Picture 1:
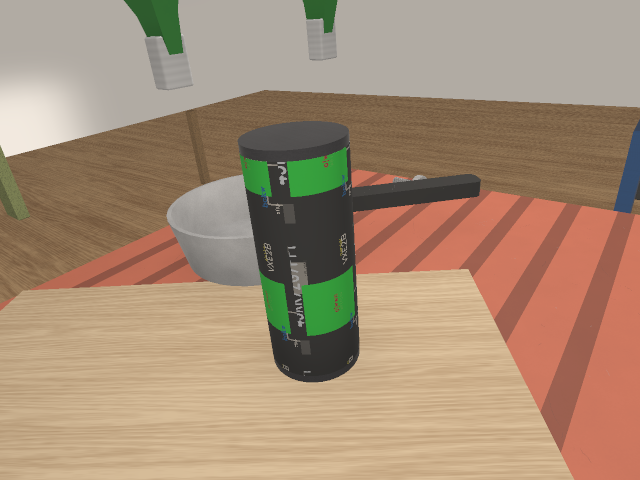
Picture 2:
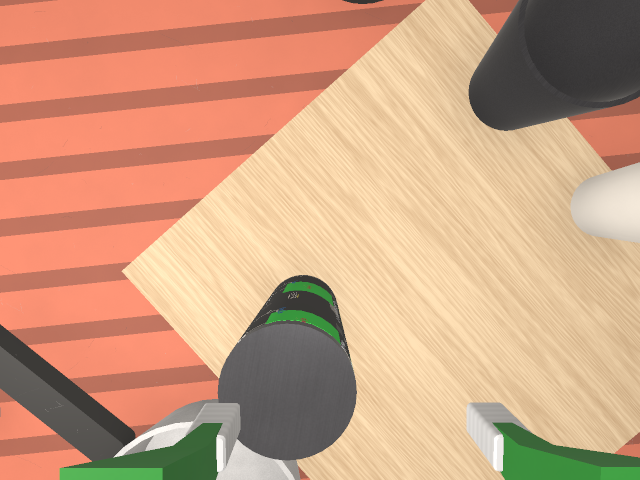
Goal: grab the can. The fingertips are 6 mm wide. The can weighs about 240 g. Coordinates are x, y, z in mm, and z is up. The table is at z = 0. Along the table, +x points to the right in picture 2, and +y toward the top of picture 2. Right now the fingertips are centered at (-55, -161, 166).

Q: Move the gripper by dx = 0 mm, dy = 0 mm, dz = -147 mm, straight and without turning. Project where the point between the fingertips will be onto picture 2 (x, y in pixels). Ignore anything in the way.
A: (332, 303)

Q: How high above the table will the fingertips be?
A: 18 mm

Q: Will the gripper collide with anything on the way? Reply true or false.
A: true
